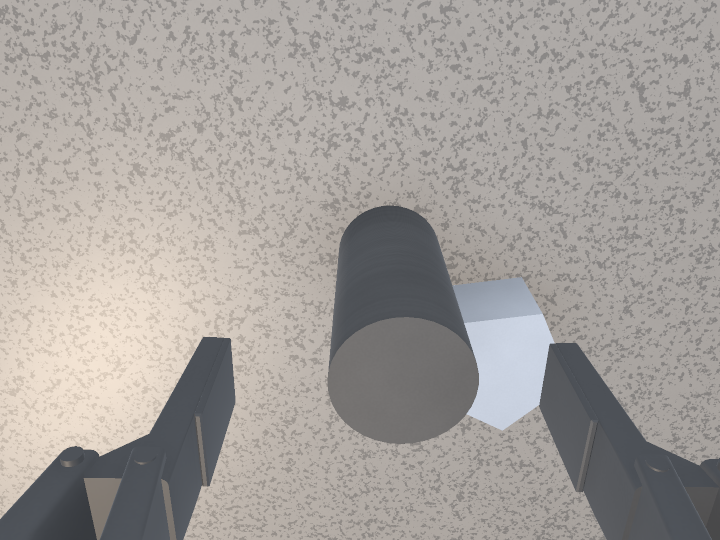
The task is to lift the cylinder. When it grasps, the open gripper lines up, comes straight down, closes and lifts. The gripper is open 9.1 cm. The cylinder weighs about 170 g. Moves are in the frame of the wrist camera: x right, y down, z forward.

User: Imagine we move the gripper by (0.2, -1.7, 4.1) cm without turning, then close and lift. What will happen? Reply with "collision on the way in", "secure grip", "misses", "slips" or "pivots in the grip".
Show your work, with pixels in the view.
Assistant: Open fingertips: (262, 305) and (514, 309)
Their height above the table: 7.0 cm
Way in: clear.
The fingers overlap it by 3.6 cm from their tips.
Width at the pads: 4.7 cm
Once gripped, the pads press on it head-on.
Weight: about 170 g
Center of mass: (394, 305), 0.9 cm horizontally from the middle of where it's gripped
The pads can hold that.
Answer: secure grip
